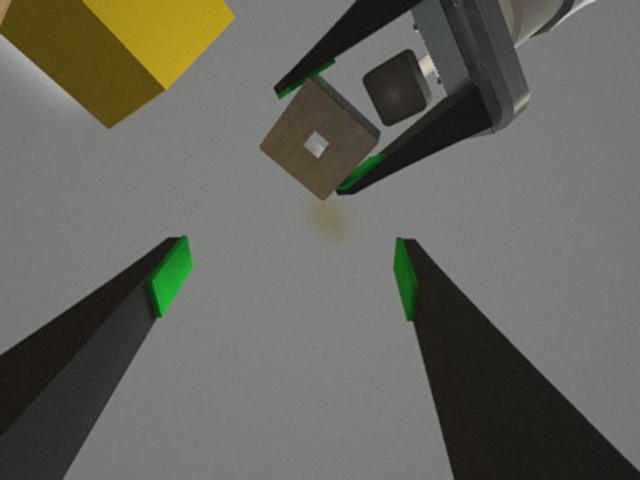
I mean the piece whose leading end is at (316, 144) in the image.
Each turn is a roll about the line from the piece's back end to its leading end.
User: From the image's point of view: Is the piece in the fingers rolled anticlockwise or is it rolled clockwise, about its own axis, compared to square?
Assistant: anticlockwise
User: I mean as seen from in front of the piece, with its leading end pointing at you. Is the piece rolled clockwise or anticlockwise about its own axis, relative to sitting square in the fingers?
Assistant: anticlockwise
